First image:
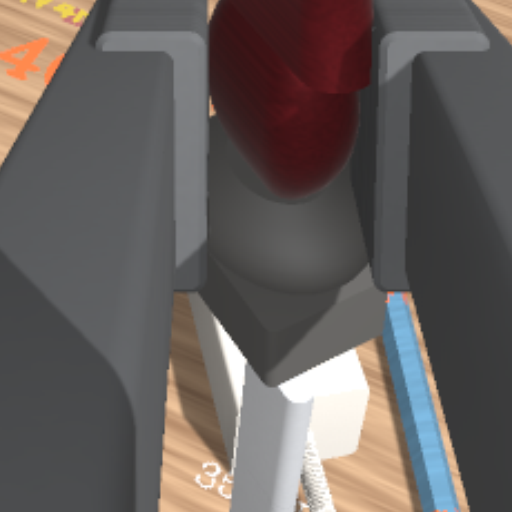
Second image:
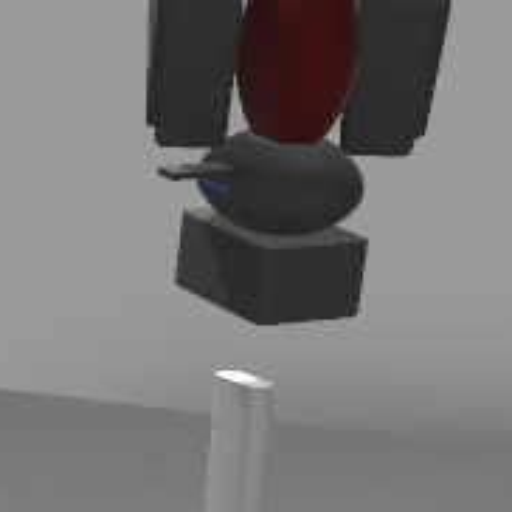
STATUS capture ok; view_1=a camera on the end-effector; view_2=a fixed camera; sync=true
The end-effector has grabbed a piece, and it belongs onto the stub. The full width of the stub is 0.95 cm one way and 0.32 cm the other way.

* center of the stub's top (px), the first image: [281, 363]
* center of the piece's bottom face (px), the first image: [273, 289]
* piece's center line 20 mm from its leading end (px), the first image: [278, 141]
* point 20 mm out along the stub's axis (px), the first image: [298, 241]
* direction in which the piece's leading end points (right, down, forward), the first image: [0.00, 0.72, 0.69]
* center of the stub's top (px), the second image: [244, 379]
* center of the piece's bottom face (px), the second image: [264, 300]
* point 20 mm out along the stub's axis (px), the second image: [258, 197]
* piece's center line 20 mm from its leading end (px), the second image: [288, 115]
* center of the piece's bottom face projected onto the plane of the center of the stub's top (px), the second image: [257, 383]
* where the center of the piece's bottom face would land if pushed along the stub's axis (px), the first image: [266, 343]

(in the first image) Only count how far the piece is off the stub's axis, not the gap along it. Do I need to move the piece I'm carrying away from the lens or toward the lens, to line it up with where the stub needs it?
I need to move it toward the lens.

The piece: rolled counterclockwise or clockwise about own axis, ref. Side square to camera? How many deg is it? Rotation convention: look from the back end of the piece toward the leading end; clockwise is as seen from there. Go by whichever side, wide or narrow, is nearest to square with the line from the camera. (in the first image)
33° counterclockwise

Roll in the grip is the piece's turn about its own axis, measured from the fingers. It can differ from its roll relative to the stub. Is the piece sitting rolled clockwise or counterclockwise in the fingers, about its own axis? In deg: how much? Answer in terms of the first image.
30° counterclockwise

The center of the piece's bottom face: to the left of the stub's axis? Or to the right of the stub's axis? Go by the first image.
left

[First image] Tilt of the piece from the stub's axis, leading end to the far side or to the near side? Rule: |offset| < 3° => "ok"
near side

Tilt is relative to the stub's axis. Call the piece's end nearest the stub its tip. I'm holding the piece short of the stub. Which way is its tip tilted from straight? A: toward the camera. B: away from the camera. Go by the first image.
A

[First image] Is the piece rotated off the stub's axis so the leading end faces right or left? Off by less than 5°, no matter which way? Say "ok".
ok

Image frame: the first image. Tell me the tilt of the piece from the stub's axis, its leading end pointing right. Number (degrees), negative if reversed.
3

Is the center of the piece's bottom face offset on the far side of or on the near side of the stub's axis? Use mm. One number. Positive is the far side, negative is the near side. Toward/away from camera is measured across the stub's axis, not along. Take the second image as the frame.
-2.2
